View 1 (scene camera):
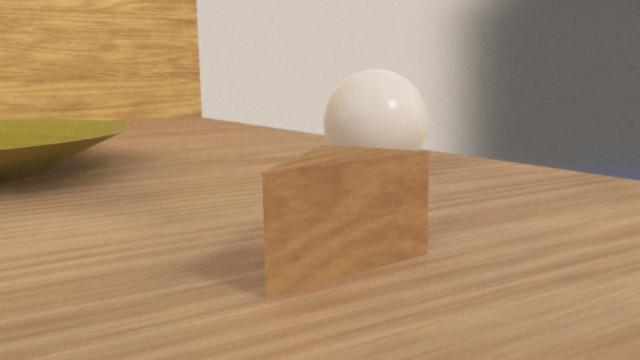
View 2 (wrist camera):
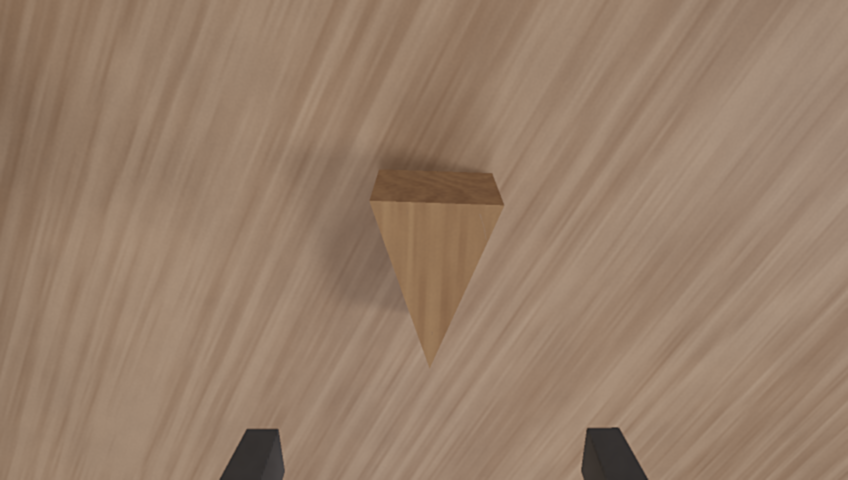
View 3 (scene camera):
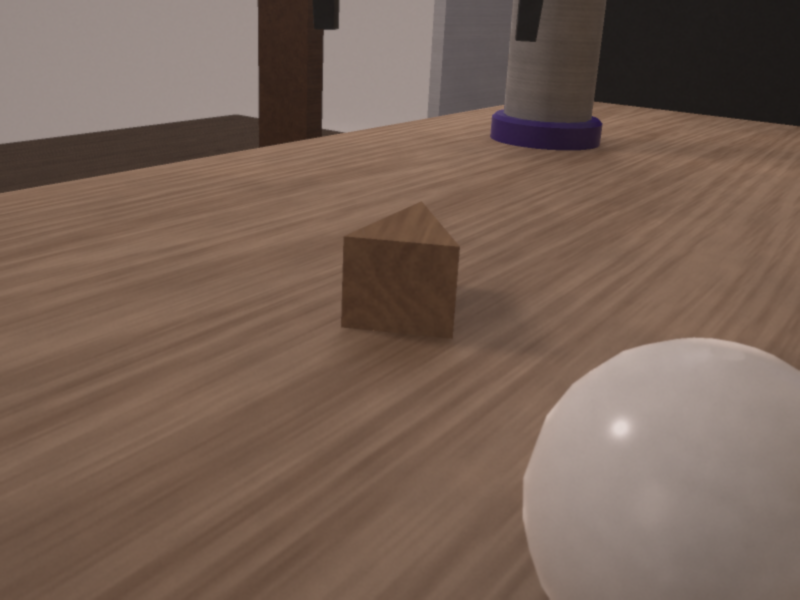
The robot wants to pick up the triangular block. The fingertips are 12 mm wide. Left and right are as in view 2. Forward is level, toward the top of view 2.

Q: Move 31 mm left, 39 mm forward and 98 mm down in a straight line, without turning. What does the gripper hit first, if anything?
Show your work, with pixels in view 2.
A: Path of the gripper's tip: [432, 450] to [339, 144]
Height above the table: 98 mm to -1 mm
After 73 mm, a finger hits the triangular block at [464, 233].
Answer: The triangular block
